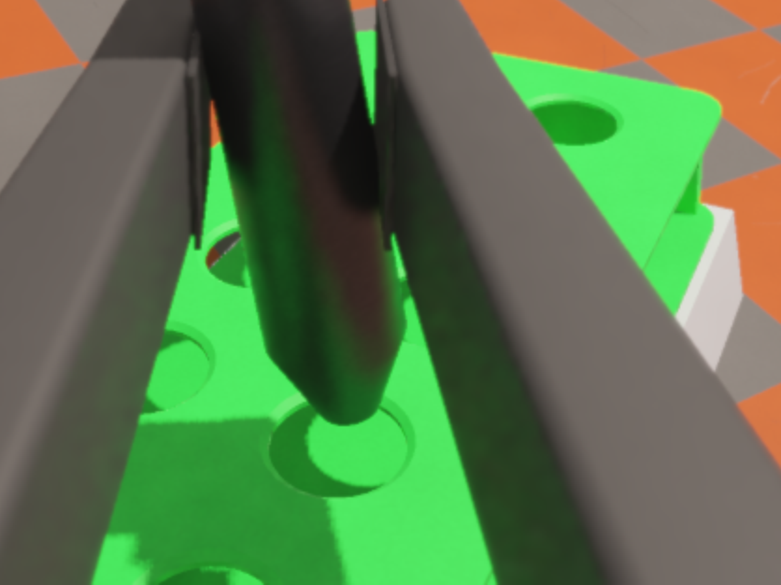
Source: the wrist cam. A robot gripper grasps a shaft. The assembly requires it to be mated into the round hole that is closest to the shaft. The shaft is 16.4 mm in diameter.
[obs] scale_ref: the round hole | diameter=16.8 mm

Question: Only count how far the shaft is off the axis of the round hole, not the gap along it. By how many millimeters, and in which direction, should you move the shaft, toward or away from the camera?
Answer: 4.2 mm away from the camera
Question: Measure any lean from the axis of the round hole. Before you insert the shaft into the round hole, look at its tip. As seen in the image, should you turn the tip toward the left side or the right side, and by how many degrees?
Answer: The left side, 7 degrees
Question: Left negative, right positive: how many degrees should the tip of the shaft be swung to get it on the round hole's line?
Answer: -7°
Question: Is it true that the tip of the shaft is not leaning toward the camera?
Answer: No
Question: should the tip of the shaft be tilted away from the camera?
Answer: yes
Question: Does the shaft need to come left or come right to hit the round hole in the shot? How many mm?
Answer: Left, 1.6 mm
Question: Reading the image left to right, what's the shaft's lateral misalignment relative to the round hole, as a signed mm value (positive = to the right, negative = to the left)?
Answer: +1.6 mm
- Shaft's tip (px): (349, 404)
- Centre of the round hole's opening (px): (337, 438)
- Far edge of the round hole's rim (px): (334, 390)
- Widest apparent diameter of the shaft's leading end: 64 px
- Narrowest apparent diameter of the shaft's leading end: 42 px
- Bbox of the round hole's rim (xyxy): [268, 390, 407, 492]
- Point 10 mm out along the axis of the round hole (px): (333, 370)
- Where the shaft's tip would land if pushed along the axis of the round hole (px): (352, 464)
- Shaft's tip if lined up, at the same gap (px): (333, 379)
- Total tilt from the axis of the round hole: 8 degrees
